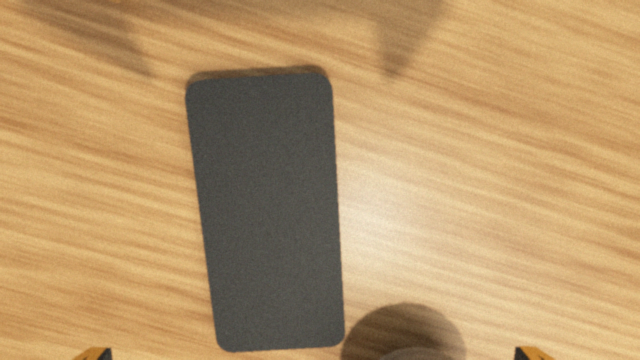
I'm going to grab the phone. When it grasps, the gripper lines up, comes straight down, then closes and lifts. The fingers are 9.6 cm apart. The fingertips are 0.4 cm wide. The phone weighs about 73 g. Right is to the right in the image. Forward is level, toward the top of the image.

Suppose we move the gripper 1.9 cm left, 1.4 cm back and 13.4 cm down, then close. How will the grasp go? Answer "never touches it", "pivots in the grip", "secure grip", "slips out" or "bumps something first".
secure grip

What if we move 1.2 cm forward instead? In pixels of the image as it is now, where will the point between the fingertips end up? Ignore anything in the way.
(314, 309)

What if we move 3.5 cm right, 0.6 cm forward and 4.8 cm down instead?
(417, 250)
